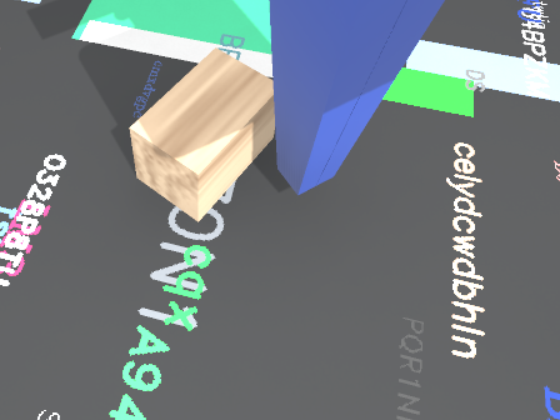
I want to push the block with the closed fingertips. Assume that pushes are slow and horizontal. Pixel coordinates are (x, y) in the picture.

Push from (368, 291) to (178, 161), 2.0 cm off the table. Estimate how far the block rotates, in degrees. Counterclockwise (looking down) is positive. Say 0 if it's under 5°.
-28
